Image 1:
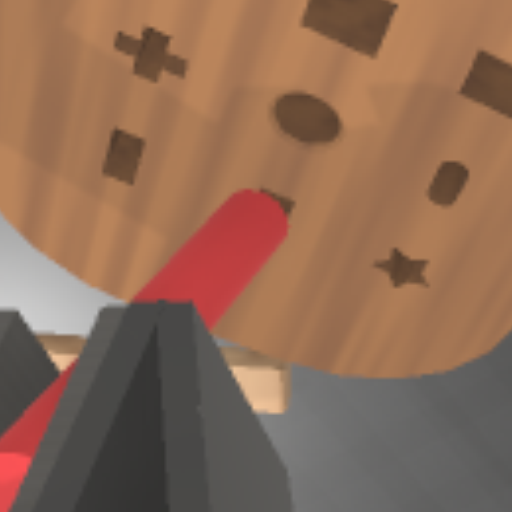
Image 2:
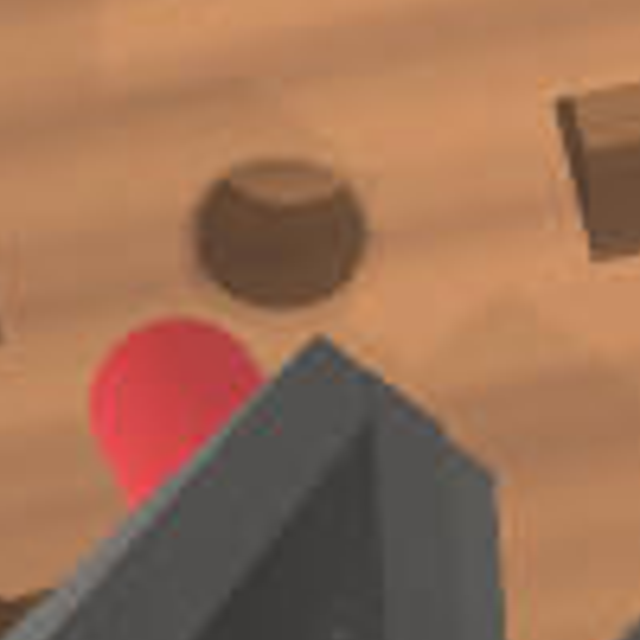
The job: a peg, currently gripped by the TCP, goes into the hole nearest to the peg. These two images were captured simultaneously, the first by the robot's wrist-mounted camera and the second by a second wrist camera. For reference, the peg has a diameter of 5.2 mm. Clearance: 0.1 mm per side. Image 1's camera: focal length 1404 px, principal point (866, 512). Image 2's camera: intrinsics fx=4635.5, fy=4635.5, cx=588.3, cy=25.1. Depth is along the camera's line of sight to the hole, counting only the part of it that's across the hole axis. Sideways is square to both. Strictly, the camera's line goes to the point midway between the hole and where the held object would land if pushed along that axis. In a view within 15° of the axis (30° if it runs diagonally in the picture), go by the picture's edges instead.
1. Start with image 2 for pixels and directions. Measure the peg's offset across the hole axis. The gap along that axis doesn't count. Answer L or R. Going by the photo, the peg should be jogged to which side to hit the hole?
R
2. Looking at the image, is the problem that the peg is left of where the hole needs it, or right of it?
It's left of it.
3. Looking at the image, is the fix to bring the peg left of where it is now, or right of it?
The fix is to bring it right.
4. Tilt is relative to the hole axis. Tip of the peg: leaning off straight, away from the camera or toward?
Away
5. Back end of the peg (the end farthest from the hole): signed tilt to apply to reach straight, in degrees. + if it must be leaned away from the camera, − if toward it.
15°
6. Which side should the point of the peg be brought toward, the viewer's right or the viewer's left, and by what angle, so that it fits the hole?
The viewer's right, 12°
